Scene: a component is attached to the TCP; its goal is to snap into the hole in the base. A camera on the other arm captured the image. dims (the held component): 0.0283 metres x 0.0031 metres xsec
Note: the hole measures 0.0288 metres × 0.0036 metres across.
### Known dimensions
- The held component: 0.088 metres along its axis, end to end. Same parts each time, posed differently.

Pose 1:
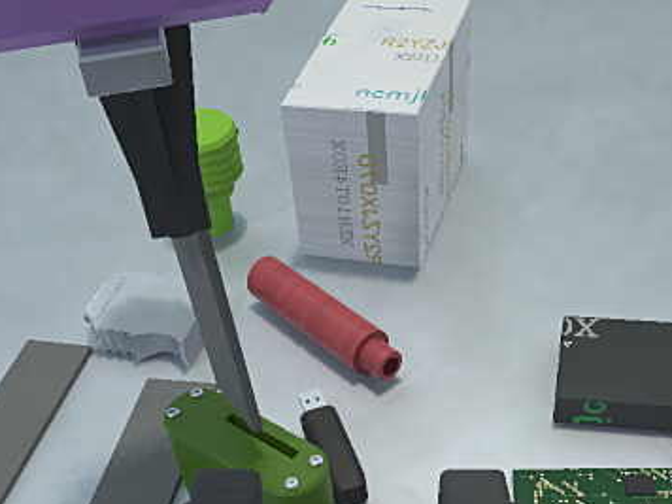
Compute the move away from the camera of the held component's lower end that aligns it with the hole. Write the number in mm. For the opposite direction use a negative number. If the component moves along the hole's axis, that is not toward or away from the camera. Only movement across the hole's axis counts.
-6

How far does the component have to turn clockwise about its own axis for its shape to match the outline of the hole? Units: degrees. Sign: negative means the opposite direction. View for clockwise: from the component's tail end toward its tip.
-21

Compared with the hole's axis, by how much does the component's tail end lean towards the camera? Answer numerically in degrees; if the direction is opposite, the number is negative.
-7

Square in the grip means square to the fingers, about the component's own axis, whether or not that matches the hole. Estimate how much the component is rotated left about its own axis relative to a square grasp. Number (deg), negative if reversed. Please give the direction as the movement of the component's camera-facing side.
-19

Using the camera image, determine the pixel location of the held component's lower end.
(240, 407)

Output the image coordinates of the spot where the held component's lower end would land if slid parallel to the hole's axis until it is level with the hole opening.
(244, 425)

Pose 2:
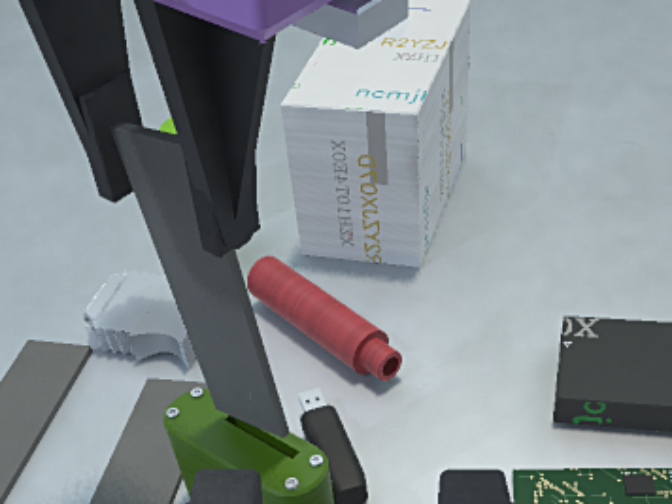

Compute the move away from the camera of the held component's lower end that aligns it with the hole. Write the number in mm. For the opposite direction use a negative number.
-1

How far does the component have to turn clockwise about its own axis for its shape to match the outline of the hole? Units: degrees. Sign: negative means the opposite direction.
2

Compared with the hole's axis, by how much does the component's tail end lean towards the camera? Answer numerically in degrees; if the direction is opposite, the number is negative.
-4

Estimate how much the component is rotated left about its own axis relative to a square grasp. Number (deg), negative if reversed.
-2

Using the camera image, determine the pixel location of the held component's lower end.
(252, 420)

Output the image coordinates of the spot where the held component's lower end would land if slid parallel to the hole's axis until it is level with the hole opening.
(255, 433)
